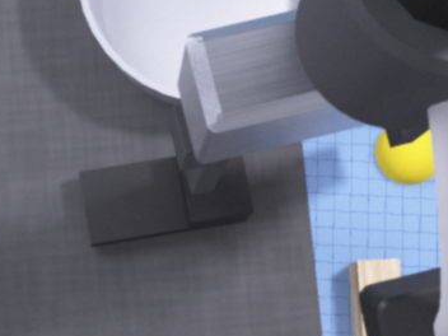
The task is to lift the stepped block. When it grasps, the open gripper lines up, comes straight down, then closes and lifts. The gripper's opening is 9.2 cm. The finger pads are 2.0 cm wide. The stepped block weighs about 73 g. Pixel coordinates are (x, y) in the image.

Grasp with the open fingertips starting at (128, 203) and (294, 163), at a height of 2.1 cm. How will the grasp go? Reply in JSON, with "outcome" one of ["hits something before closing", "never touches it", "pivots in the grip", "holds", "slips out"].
{"outcome": "holds"}
